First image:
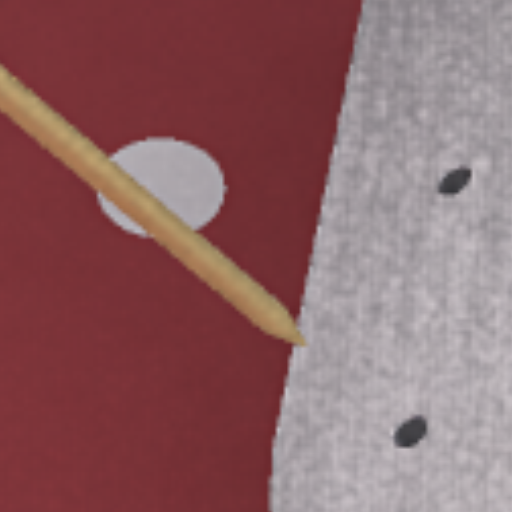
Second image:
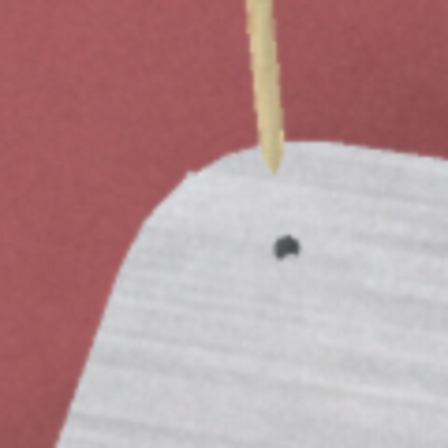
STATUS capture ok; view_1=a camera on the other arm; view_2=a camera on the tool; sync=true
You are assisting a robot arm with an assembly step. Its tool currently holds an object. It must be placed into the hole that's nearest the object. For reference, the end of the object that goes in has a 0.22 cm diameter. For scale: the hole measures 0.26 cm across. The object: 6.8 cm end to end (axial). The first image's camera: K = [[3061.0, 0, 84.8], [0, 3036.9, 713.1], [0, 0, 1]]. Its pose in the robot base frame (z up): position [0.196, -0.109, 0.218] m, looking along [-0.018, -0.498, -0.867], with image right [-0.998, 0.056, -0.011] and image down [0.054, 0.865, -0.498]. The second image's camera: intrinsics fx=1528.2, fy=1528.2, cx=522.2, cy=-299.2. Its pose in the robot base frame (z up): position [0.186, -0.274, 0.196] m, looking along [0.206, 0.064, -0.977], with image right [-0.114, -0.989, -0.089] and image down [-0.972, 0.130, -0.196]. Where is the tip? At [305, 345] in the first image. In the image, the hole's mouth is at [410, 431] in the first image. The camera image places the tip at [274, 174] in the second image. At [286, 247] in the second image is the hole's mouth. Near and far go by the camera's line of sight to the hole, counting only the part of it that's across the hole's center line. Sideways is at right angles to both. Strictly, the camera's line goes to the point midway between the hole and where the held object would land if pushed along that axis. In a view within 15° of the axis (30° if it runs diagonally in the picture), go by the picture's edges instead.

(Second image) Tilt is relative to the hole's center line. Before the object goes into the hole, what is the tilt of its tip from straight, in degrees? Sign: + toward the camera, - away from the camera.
+8°
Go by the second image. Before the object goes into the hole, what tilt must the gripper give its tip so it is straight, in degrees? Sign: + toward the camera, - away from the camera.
-8°
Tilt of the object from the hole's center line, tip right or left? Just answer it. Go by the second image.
left
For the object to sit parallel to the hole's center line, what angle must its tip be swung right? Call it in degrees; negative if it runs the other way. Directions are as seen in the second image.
5
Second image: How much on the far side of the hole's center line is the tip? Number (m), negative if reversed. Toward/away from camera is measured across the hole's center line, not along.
0.0017
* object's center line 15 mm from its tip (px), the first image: [160, 222]
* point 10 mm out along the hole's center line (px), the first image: [340, 350]
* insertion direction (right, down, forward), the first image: [0.56, 0.50, 0.66]
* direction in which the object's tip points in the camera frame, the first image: [0.68, 0.48, 0.55]
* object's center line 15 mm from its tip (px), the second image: [265, 68]
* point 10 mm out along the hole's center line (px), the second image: [275, 200]
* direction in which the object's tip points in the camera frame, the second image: [-0.04, 0.81, 0.58]
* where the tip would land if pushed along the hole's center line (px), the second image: [288, 230]
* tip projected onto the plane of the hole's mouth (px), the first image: [388, 440]
